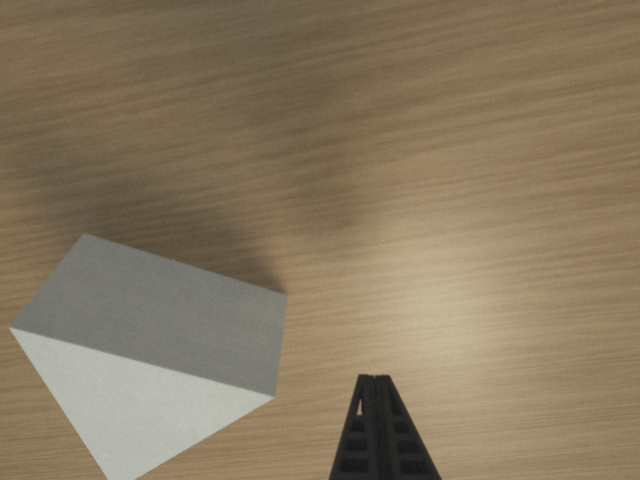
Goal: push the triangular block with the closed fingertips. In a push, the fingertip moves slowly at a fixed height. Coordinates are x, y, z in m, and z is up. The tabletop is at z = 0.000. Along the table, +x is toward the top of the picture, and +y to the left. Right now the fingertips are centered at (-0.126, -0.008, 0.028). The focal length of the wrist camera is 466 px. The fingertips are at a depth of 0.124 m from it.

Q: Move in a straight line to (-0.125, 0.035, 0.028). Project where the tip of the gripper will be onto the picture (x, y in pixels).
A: (212, 374)

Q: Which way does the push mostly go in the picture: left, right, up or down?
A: left

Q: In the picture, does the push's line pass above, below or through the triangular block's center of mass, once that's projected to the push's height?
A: Above it

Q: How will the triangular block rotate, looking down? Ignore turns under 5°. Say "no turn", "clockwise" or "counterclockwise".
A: counterclockwise
